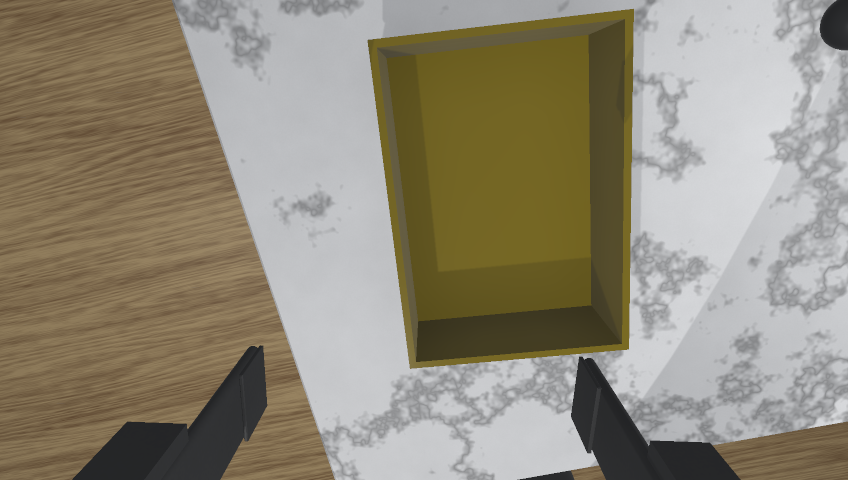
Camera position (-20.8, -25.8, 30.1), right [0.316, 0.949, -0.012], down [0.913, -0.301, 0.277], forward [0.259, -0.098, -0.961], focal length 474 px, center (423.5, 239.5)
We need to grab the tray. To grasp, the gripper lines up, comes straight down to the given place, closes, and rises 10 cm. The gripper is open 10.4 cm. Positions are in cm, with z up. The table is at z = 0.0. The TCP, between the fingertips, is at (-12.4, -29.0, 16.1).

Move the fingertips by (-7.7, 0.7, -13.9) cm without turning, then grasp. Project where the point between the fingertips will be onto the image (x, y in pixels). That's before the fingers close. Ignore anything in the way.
(394, 129)

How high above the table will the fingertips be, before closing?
2.1 cm

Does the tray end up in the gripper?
Yes.
